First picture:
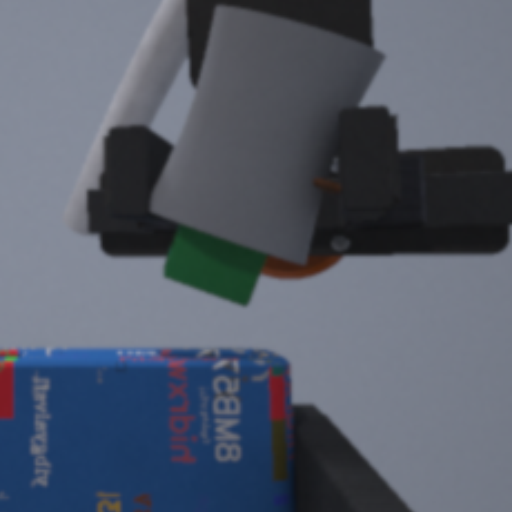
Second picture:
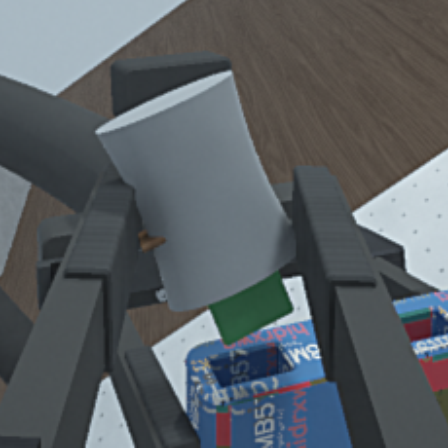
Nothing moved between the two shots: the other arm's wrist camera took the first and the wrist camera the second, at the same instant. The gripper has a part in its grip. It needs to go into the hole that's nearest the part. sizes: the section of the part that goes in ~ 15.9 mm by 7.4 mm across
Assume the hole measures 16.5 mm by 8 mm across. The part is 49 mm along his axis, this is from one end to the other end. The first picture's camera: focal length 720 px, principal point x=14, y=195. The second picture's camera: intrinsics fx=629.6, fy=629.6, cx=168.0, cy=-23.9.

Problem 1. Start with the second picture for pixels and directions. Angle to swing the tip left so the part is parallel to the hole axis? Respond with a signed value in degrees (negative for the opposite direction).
+22

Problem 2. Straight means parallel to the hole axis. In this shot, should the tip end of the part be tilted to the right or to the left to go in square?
It should be tilted to the left.

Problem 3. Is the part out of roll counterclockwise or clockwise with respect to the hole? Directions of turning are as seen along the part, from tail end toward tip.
Clockwise

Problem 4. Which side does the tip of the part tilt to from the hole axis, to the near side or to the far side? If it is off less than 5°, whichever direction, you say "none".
none

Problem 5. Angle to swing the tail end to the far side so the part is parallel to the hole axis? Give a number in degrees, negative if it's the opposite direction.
-1

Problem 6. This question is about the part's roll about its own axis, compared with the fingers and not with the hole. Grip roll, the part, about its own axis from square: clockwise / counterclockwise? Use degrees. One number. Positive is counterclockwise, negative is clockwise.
+13
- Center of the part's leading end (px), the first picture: x=203, y=288
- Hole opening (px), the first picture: x=207, y=353
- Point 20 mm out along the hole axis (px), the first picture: x=204, y=242
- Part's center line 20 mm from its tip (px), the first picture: x=241, y=186
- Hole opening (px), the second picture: x=250, y=363
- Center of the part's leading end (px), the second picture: x=255, y=320
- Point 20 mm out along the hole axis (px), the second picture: x=250, y=274
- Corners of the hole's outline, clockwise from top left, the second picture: x=207, y=358, x=277, y=342, x=294, y=368, x=221, y=385
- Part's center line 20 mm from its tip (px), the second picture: x=219, y=231
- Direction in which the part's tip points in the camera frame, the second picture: [0.38, 0.92, 0.03]
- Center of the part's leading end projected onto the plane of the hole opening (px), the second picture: x=255, y=371
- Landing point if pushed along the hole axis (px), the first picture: x=204, y=351
